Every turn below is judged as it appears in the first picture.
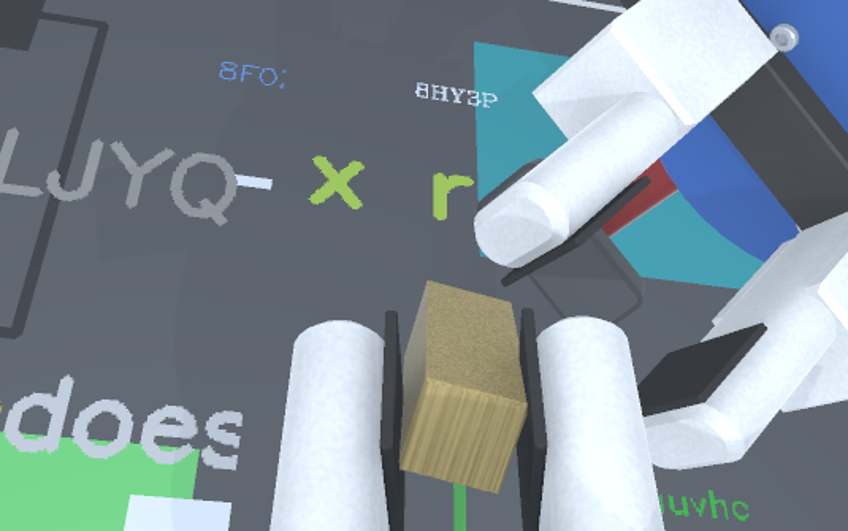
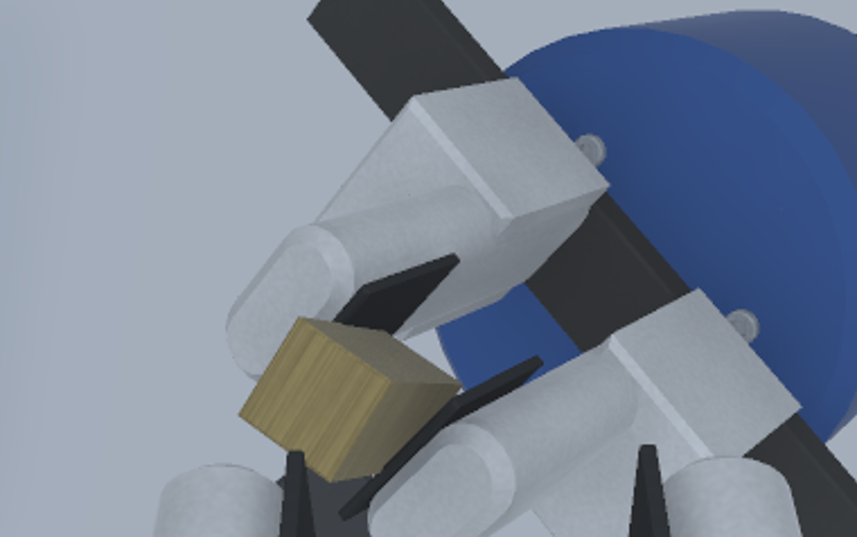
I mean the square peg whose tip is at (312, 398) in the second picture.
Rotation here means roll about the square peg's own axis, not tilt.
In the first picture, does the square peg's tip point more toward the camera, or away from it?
Away
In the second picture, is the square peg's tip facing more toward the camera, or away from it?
Toward
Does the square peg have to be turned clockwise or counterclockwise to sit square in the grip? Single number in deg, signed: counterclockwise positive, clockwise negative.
17
